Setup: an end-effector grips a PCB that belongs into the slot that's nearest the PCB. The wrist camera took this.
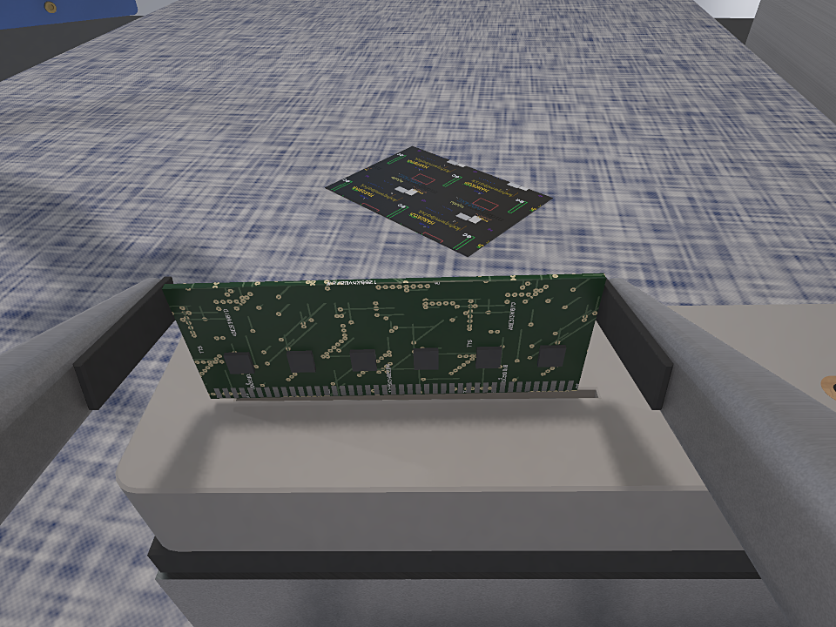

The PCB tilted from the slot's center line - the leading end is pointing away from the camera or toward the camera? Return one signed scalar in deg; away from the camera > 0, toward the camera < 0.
1
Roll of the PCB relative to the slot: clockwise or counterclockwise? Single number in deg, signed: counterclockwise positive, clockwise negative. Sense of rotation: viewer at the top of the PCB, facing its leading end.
1
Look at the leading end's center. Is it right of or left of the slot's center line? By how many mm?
5.5 mm left
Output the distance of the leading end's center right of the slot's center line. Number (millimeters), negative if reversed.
-5.5
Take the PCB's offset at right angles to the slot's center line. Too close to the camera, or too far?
Too close.
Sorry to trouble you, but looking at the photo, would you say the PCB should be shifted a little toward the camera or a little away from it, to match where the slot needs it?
away
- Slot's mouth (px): [415, 394]
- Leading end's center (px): [393, 392]
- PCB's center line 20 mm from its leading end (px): [387, 333]
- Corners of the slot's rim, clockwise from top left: [242, 391], [591, 388], [594, 396], [239, 400]
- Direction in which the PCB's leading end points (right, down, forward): [0.03, 0.75, 0.66]
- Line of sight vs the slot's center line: 40°
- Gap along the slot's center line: 2.7 mm
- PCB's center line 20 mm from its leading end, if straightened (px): [387, 332]
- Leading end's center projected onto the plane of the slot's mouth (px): [393, 400]
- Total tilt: 1°
